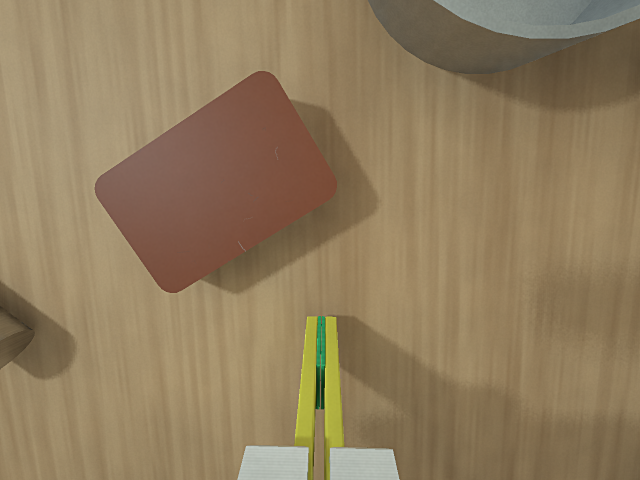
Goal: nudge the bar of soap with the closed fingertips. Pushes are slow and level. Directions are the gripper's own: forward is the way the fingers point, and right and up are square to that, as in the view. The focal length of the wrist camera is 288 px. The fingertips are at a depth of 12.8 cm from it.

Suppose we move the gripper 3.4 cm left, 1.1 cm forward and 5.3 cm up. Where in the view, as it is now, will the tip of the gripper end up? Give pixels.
(242, 212)

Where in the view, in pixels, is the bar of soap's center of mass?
(225, 189)

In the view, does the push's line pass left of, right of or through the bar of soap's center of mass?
Through it

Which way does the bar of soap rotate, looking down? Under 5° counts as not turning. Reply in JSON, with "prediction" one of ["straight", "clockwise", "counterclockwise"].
{"prediction": "straight"}
